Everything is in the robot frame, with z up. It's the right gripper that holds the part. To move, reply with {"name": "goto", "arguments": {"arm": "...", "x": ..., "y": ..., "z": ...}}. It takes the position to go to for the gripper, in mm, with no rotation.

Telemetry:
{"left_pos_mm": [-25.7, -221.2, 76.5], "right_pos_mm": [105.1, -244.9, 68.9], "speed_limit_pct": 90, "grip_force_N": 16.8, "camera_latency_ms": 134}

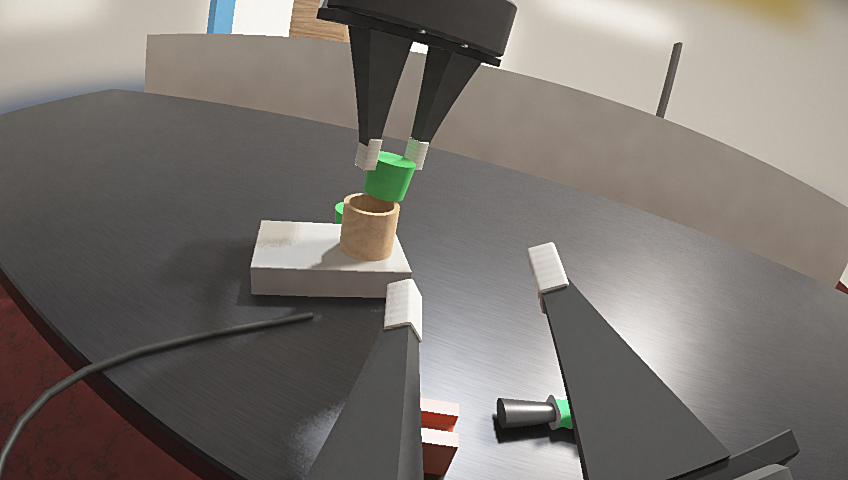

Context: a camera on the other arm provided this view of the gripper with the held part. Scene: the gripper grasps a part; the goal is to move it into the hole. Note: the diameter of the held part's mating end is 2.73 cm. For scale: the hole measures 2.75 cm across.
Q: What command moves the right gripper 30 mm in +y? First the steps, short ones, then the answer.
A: Now at [105.1, -244.9, 68.9]
Move by [0.0, 30.0, 0.0]
x: 105.1 + 0.0 = 105.1
y: -244.9 + 30.0 = -214.9
z: 68.9 + 0.0 = 68.9
Answer: {"name": "goto", "arguments": {"arm": "right", "x": 105.1, "y": -214.9, "z": 68.9}}
